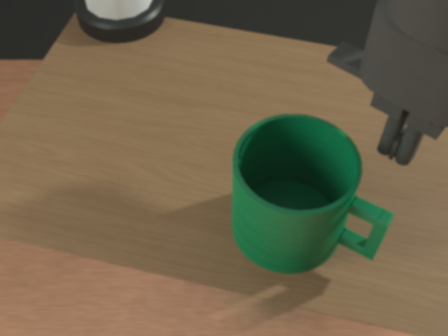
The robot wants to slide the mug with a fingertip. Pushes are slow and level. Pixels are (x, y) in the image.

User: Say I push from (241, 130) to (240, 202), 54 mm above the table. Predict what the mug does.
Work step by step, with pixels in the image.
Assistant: In the image, it goes mostly down.
The center of mass is at (297, 204). Projected to the push's height, it's at (300, 186).
The push's line passes left of the center of mass.
Pushing down, left of the center of mass, turns it counterclockwise.
Answer: It slides, and turns counterclockwise by about 45° (seen from above).
